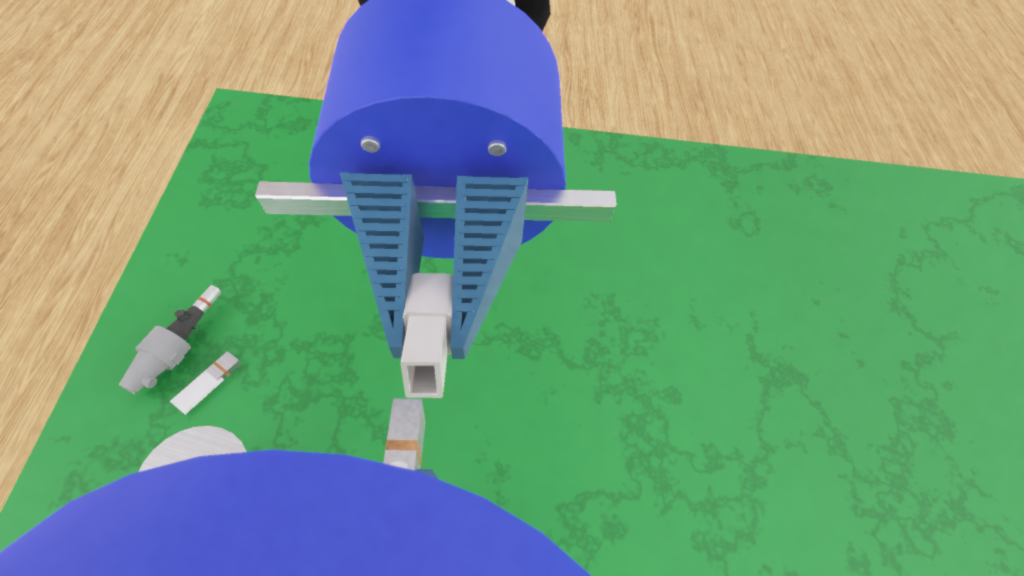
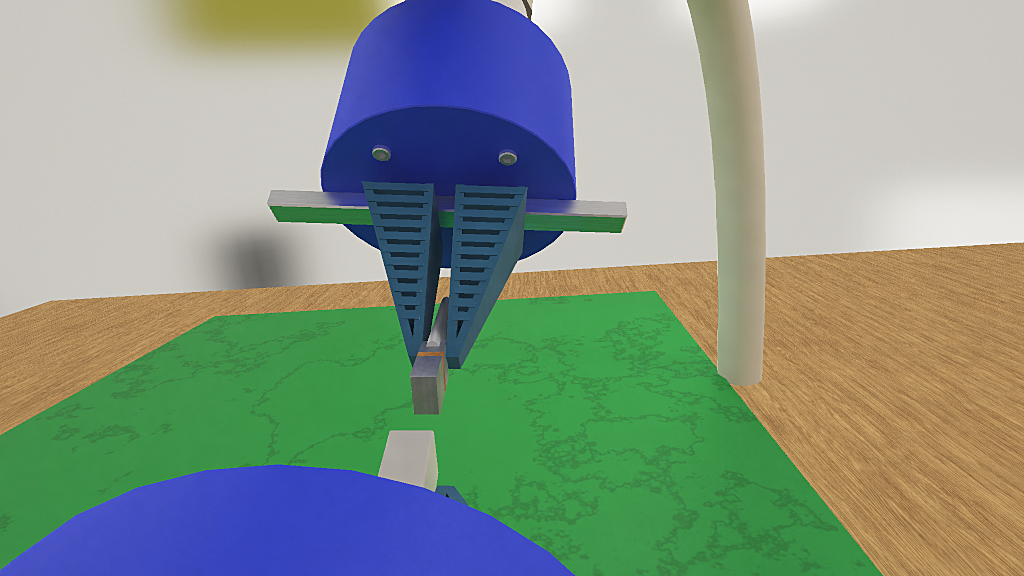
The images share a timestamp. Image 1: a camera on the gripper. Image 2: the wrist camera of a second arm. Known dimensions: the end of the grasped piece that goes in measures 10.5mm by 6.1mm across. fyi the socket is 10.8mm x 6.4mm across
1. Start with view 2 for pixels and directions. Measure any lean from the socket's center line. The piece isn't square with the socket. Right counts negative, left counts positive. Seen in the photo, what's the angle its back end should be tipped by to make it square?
3°
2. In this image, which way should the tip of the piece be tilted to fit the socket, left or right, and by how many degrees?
Right, 3 degrees
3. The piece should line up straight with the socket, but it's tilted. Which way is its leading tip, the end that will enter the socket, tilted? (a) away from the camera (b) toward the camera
b
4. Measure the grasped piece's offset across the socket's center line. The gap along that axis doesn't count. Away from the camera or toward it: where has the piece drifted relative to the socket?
Toward it
